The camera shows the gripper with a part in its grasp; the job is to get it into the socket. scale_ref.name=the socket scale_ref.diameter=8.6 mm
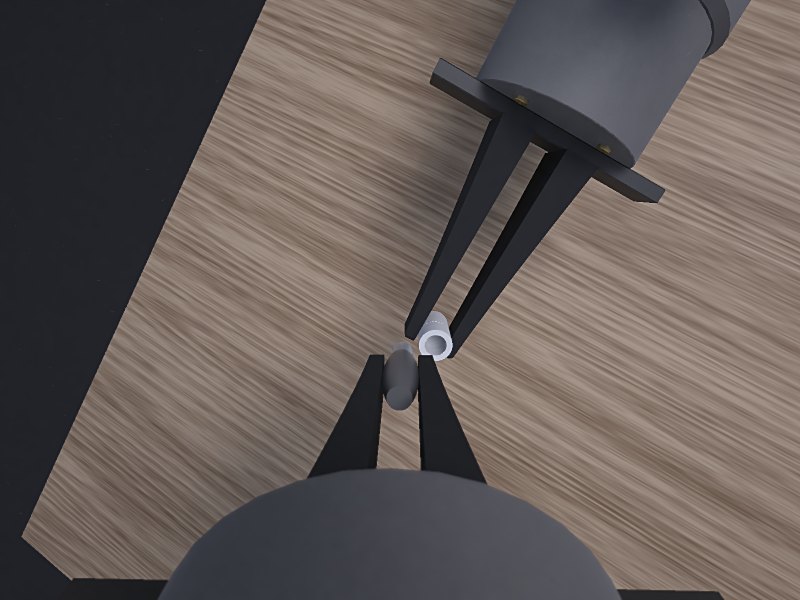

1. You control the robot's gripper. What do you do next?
Swing the part's rear end 5 degrees away from the camera, pivoting on its leading end. Shift the part 13.0 mm right. Then push it straight in.

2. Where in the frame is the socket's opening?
[435, 345]

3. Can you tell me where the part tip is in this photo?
[402, 351]

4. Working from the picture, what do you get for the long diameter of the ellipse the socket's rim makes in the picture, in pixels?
22 px

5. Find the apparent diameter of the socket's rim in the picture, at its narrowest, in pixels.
20 px

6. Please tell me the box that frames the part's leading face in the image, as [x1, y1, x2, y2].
[392, 342, 412, 360]

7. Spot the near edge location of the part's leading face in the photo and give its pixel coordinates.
[401, 342]

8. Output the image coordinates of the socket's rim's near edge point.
[435, 335]

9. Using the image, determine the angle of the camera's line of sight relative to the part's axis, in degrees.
18 degrees

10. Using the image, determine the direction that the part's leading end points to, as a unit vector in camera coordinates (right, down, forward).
[0.02, -0.20, 0.98]

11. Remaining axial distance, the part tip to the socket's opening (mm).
3.7 mm

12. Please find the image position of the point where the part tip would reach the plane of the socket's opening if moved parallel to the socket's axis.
[402, 347]

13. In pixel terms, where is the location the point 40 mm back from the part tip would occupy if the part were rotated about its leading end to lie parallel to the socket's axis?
[400, 404]
